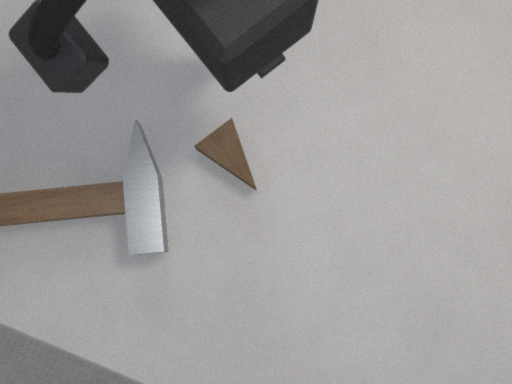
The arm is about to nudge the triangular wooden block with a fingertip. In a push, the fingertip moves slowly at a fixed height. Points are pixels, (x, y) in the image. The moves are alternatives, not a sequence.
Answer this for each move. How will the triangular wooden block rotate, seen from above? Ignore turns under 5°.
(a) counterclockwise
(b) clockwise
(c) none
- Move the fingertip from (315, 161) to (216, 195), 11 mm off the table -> b
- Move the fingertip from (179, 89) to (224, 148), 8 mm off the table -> c
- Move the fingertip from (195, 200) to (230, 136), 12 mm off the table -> b
